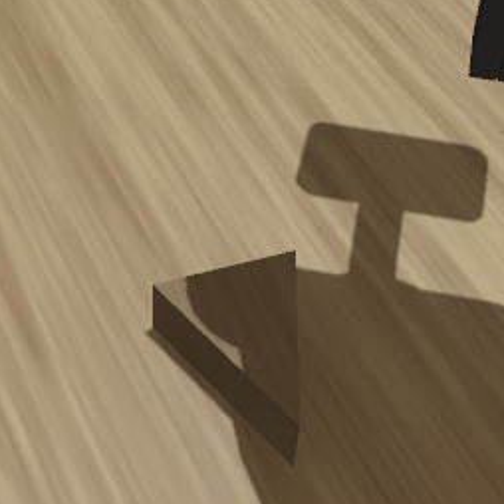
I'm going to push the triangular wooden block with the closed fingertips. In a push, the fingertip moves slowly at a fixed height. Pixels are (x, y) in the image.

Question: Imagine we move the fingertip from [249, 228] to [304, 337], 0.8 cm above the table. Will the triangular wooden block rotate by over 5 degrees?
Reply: Yes

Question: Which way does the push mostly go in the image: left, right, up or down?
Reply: down
